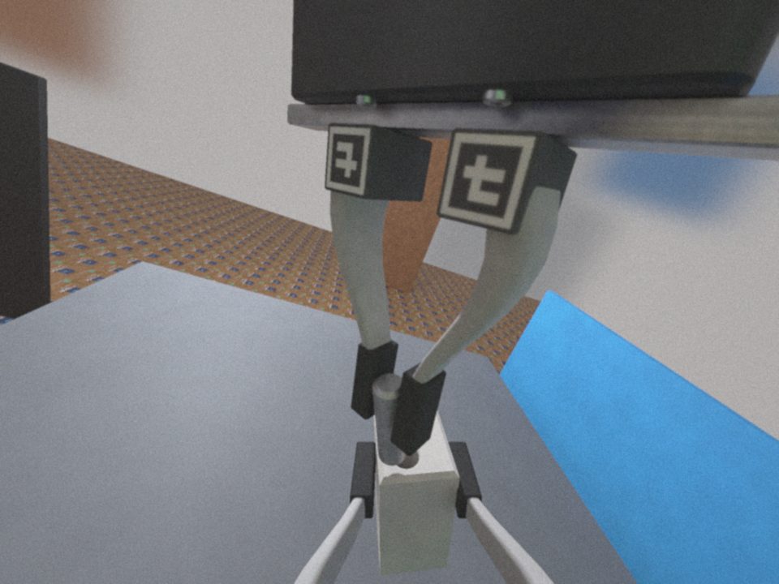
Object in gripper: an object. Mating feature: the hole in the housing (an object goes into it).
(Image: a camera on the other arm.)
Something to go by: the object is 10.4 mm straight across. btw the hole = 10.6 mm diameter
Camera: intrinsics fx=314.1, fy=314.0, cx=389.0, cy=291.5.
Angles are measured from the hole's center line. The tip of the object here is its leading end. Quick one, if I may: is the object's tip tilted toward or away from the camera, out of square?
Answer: Away

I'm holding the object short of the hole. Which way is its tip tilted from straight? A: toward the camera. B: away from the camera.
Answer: B

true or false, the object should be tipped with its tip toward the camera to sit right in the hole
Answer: true

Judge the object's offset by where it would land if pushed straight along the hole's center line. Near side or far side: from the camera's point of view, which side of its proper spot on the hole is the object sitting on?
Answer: Near side

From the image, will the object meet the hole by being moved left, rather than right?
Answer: No

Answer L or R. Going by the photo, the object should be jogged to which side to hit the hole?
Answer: R

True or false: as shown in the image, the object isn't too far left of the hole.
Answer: False

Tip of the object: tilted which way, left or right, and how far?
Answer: 2° to the right

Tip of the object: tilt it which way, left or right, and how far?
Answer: 2° to the left

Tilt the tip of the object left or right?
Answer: Left
